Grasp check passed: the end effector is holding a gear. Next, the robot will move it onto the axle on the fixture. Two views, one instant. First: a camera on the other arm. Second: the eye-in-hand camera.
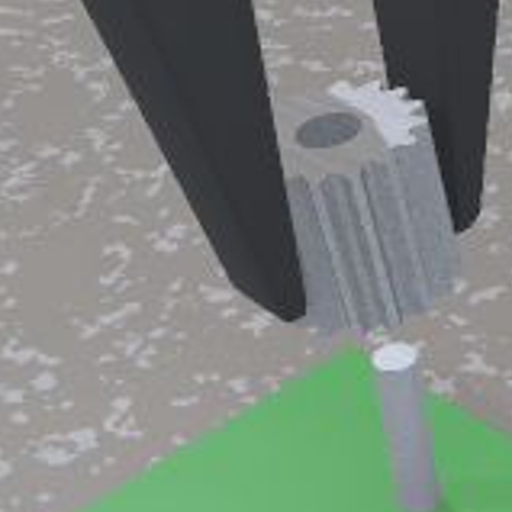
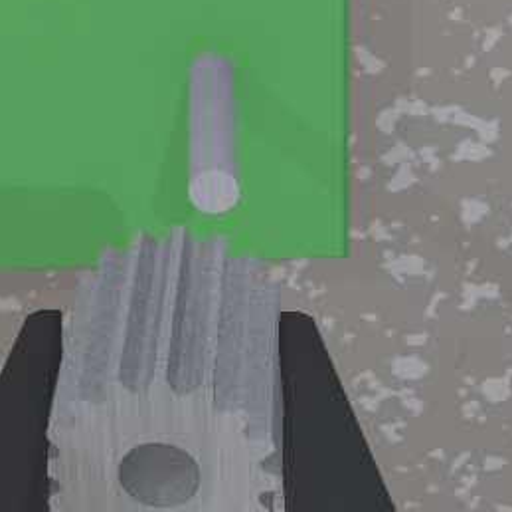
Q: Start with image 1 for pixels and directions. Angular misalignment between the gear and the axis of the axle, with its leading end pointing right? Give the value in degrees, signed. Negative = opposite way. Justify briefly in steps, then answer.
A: Leading end at [370, 280]
10 mm back along its center line: [349, 205]
If it were straight, that would be at [357, 202]
The difference has a component of 7.8 px left
At about 9.87 px/mm, that's 7.8 / 9.87 = 0.8 mm
Its back end leans asin(0.8 / 10) = 5° that way, so its leading end points right
=> 5
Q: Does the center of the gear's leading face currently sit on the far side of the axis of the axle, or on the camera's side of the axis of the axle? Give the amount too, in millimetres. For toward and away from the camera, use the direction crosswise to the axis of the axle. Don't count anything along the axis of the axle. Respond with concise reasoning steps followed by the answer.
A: Image 1: leading end at [370, 280], axle at [394, 356]
Image 2: leading end at [179, 314], axle at [213, 191]
Let g be the gap along the axis, d the offset away from image 1's camera, and s the offset to the right in image 1
s ≈ -1.2 mm
In image 1 it looks 8.6 mm out along the axis: 0.8 g + 0.6 d = 8.6
In image 2 it looks 10.9 mm out along the axis: 0.59 g - 0.66 d + 0.46 s = 10.9
Solving: g = 14.2 mm, d = -4.6 mm
=> 4.6 mm to the camera's side
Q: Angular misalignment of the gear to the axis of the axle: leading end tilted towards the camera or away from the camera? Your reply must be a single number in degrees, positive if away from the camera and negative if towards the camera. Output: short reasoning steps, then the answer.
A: If it were straight, the gear would be seen about 56° from end-on
It's seen about 55° from end-on
Its back end leans 56 - 55 = 1° towards the camera, so its leading end points away from the camera
=> 1
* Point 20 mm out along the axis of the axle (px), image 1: [370, 211]
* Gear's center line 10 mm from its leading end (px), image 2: [169, 392]
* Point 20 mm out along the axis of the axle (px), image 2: [218, 330]
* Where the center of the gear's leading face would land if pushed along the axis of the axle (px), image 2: [179, 218]
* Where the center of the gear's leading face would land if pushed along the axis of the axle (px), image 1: [388, 382]
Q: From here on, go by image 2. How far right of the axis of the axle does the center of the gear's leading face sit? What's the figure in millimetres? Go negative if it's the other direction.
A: -3.6
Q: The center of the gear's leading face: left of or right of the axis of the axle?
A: Left
